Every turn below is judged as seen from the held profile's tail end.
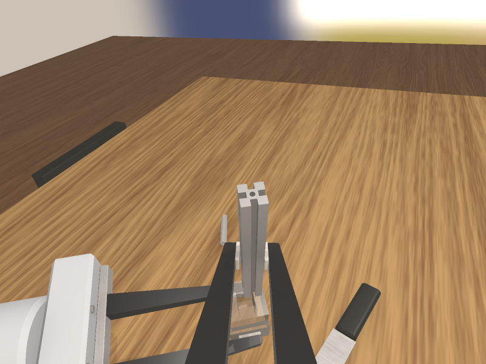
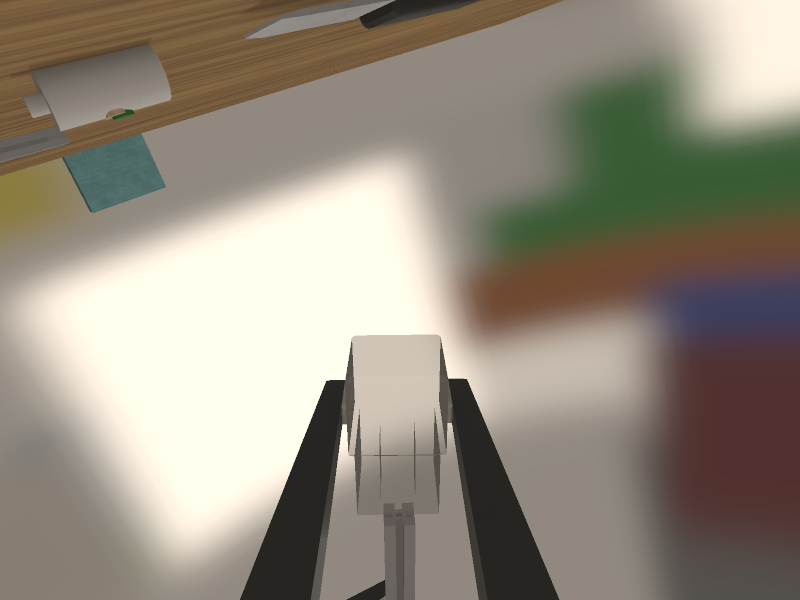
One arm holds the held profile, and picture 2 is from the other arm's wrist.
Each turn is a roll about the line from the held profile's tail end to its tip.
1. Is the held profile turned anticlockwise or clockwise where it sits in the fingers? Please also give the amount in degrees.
anticlockwise, 10 degrees
